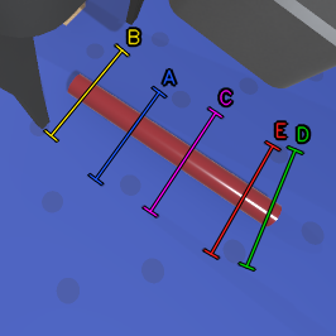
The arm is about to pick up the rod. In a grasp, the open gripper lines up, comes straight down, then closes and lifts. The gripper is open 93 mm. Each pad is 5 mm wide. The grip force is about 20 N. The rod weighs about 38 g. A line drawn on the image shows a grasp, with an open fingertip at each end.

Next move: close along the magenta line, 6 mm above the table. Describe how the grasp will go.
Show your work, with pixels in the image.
Open fingertips: (150, 211) and (215, 112)
Way in: clear.
The fingers overlap it by 12 mm from their tips.
Width at the pads: 17 mm
Once gripped, the pads press on it head-on.
Weight: about 38 g
Center of mass: (166, 144), 17 mm horizontally from the middle of where it's gripped
The pads can hold that.
Answer: It's held firmly, and lifts cleanly.
